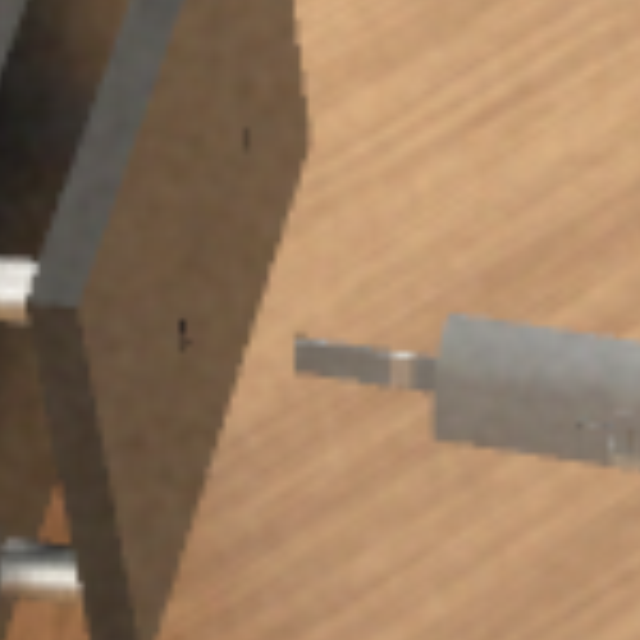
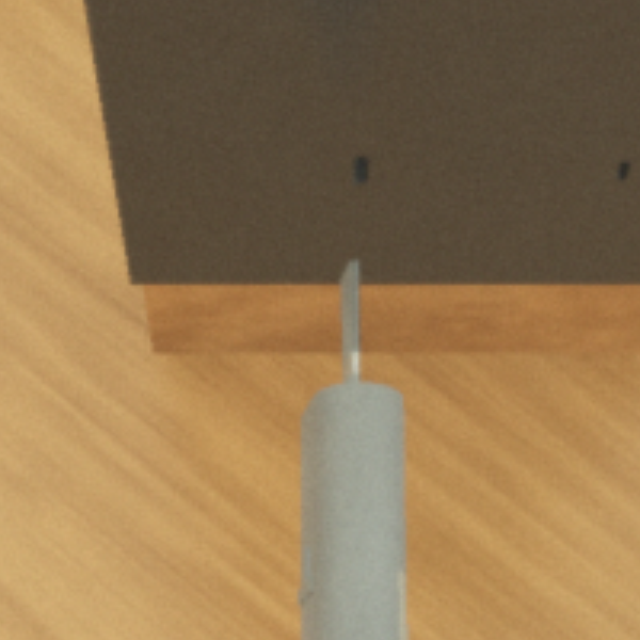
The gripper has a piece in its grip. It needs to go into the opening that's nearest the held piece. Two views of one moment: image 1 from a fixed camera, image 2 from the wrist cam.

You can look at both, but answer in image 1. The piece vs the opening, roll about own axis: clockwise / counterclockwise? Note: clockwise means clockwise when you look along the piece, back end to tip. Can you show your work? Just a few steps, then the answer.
Across its tip, its midline runs from [293, 371] to [294, 337]
Matched to the opening, that would run from [294, 368] to [293, 340]
So it's rolled about 13° clockwise
Final answer: clockwise
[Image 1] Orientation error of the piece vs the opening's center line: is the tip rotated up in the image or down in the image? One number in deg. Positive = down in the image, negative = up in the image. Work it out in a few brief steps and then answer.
Tip at [294, 354]
20 mm back along its center line: [529, 389]
If it were straight, that would be at [528, 380]
The difference has a component of 9.5 px down in the image
At about 11.99 px/mm, that's 9.5 / 11.99 = 0.8 mm
Its back end leans asin(0.8 / 20) = 2° that way, so its tip points up in the image
Final answer: -2
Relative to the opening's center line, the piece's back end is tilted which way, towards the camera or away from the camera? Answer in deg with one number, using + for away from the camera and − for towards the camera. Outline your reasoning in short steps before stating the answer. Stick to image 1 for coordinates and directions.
If it were straight, the piece would be seen about 78° from end-on
It's seen about 81° from end-on
Its back end leans 81 - 78 = 3° away from the camera, so its tip points towards the camera
Final answer: 3
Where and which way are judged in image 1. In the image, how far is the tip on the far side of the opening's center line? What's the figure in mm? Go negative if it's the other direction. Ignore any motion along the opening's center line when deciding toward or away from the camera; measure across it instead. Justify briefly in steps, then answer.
Image 1: tip at [294, 354], opening at [183, 334]
Image 2: tip at [350, 269], opening at [360, 170]
Let g be the gap along the axis, d the offset away from image 1's camera, and s the offset downward in image 1
s ≈ 0.6 mm
In image 1 it looks 9.3 mm out along the axis: 0.97 g + 0.23 d = 9.3
In image 2 it looks -1.0 mm across the axis (right is positive): 0.59 d - 0.8 s = -1.0
Solving: g = 9.8 mm, d = -0.9 mm
Final answer: -0.9
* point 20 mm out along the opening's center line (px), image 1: [416, 360]
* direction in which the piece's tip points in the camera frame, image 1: [-0.99, -0.15, 0.03]
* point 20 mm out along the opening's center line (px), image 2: [363, 381]
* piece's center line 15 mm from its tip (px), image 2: [351, 436]
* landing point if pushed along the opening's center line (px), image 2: [348, 169]
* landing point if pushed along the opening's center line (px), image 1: [180, 341]
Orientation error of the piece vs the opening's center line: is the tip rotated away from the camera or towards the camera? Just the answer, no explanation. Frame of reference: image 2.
towards
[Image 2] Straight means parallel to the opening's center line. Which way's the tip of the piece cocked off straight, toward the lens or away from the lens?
Toward
